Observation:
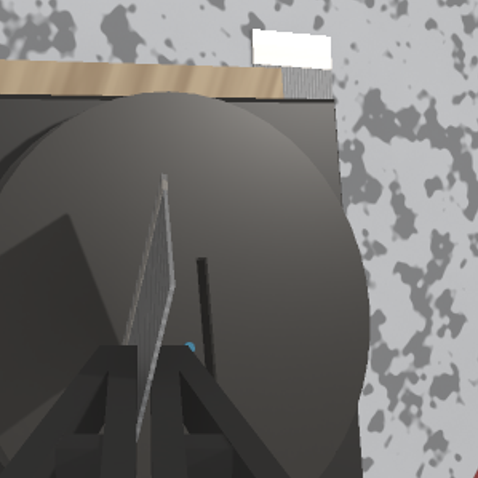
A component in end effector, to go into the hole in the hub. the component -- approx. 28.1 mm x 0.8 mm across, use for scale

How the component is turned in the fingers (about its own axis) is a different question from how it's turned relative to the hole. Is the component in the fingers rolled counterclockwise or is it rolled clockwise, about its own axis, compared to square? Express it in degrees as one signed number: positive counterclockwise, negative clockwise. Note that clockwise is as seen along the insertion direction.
-12
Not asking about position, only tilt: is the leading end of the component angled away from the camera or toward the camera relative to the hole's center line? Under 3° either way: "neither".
away
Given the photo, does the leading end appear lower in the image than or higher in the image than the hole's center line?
higher
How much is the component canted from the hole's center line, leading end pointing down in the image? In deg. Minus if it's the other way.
-19
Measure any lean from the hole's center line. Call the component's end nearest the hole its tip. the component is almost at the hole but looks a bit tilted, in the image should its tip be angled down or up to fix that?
its tip should be angled down.
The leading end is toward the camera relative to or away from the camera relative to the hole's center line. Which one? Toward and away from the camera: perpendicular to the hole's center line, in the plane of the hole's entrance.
toward
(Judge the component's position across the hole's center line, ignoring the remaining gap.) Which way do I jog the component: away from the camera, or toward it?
away
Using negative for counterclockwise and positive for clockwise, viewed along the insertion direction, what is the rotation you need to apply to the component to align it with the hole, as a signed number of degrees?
-12°
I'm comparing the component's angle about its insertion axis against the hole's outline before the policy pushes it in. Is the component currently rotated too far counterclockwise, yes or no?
No.
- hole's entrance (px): [208, 346]
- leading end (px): [143, 261]
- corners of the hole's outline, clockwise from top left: [197, 259], [205, 259], [219, 431], [211, 432]
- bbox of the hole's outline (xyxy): [197, 259, 219, 432]
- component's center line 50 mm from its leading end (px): [143, 392]
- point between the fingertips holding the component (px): [143, 366]
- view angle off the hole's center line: 31°
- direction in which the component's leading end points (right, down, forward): [0.00, -0.36, 0.93]
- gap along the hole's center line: 6.6 mm
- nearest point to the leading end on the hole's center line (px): [229, 345]
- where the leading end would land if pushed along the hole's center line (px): [124, 264]
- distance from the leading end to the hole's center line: 20.1 mm
